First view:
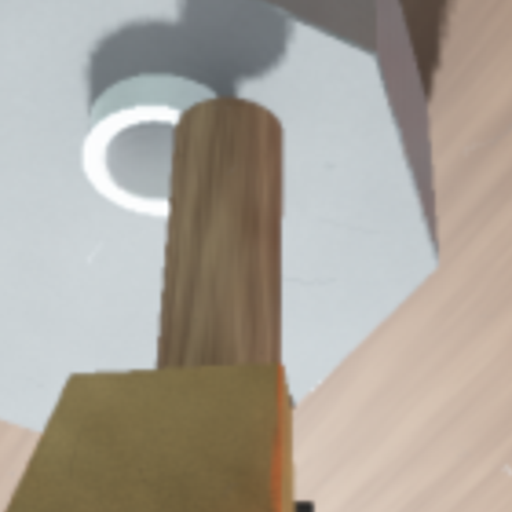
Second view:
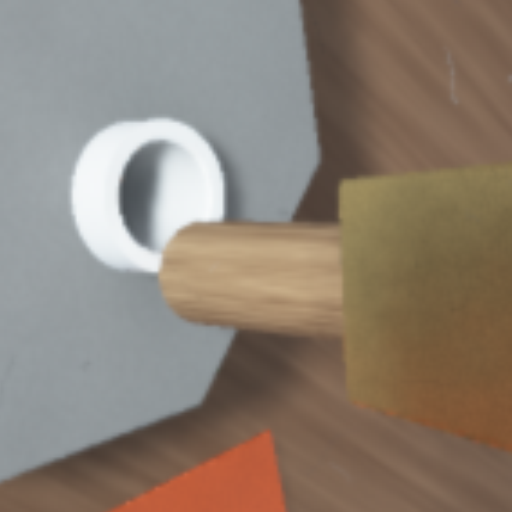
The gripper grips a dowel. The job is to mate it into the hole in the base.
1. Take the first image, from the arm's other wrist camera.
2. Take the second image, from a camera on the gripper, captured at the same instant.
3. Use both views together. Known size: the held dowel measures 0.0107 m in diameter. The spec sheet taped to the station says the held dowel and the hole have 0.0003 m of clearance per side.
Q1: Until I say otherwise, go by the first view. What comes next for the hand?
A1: Tilt the dowel's back end 5° nearer to the camera, pivoting on its leading end. Move the dowel 6.7 mm to the left and 5.6 mm further from the camera. Then guide it straight in.
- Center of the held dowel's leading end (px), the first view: x=228, y=133
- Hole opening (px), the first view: x=158, y=162
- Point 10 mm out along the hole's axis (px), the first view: x=149, y=236
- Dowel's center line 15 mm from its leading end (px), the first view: x=223, y=258
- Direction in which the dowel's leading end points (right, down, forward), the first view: [0.04, -0.76, 0.65]
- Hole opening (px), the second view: x=166, y=196
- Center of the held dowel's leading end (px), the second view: x=203, y=271
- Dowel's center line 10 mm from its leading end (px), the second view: x=265, y=276
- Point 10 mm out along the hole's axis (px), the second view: x=235, y=196
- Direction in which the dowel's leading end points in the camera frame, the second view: [-0.71, -0.05, 0.71]
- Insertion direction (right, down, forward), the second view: [-0.77, -0.04, 0.64]
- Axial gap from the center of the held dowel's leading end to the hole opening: 0.6 mm
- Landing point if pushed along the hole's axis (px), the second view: x=199, y=271
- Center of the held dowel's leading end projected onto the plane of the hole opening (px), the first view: x=229, y=129
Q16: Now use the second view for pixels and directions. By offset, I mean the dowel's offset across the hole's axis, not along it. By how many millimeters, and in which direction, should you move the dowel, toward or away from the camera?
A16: 4.5 mm toward the camera
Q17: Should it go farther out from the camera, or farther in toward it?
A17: Farther in toward the camera, 4.5 mm.
